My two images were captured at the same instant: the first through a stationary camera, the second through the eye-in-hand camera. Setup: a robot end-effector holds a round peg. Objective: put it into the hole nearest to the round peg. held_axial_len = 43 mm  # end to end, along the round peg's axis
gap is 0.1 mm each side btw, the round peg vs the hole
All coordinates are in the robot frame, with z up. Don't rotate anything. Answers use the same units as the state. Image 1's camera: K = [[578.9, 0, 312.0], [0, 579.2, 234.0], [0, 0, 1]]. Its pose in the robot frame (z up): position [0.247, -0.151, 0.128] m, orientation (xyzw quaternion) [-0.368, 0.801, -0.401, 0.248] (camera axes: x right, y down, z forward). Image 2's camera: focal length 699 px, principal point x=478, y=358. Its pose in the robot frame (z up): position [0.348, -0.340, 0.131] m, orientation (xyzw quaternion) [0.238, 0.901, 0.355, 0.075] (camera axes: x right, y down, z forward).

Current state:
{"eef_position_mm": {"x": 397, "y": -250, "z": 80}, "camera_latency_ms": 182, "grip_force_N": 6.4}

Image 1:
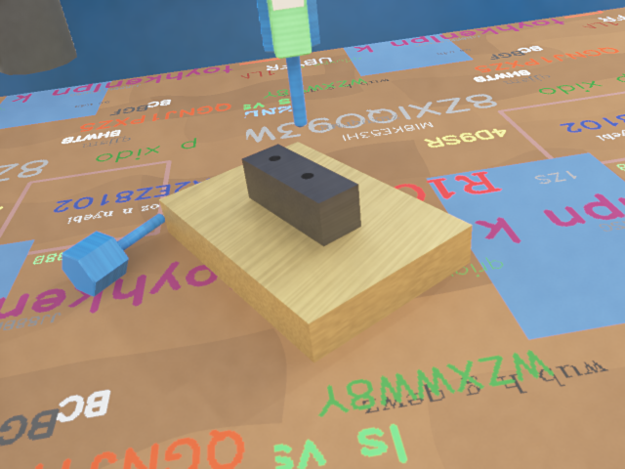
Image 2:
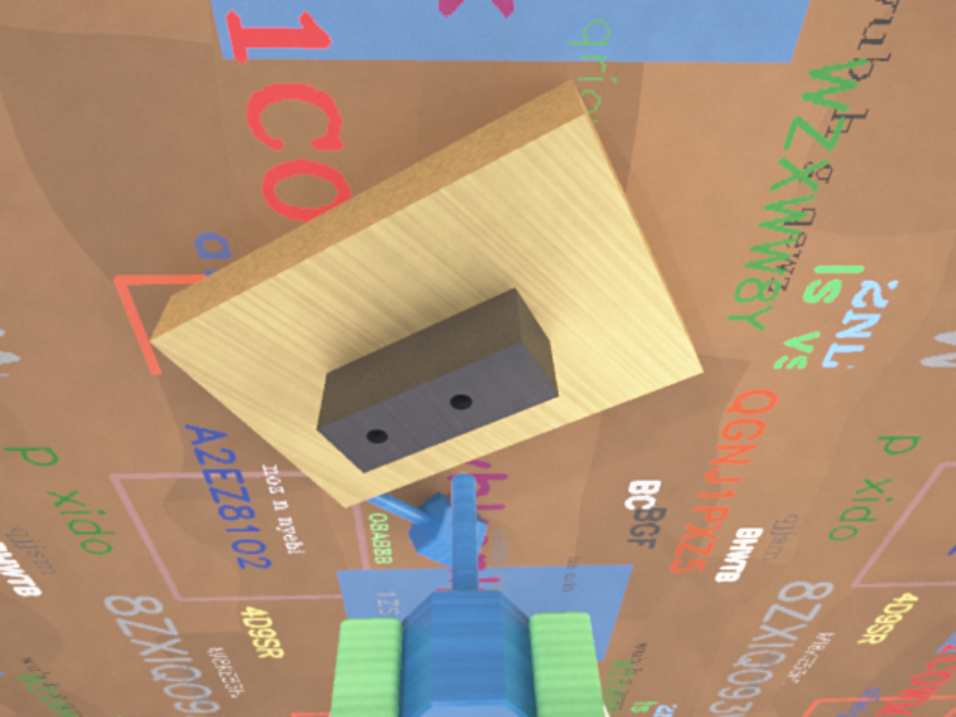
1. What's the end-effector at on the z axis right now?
80
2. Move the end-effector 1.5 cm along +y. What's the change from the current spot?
{"x": 0, "y": 15, "z": 0}
